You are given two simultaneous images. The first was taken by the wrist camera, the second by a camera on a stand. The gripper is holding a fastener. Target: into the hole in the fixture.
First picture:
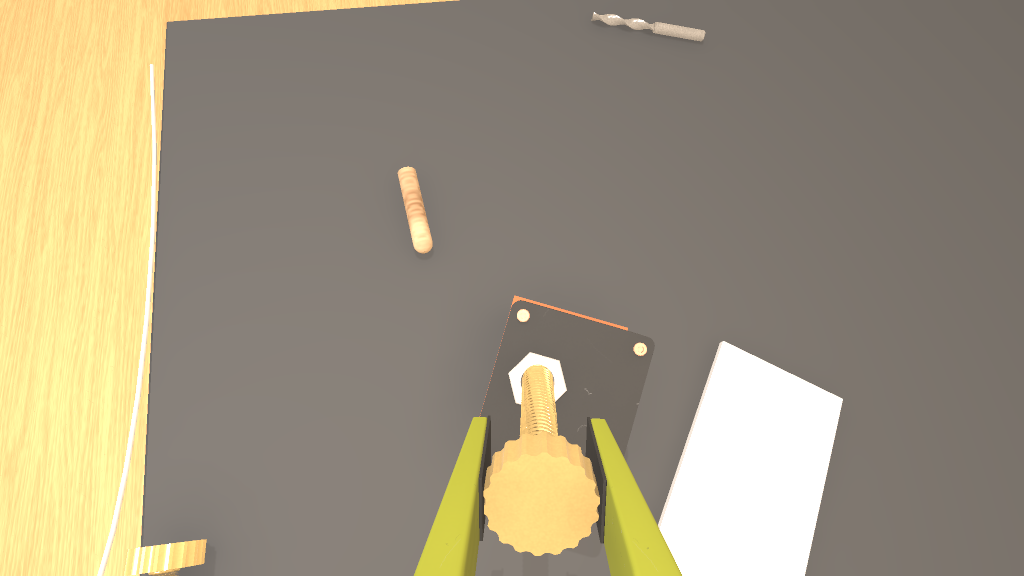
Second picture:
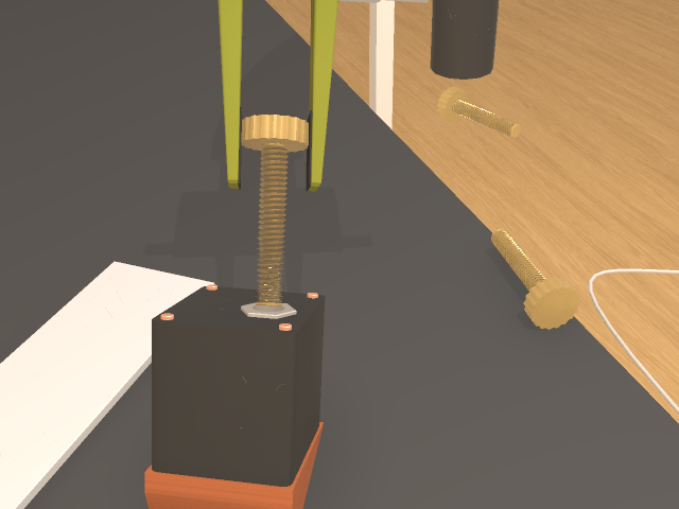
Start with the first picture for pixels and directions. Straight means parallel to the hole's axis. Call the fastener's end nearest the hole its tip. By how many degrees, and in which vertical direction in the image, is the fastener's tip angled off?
14° up

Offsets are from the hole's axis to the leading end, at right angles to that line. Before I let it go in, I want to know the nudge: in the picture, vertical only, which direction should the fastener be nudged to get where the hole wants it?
Down
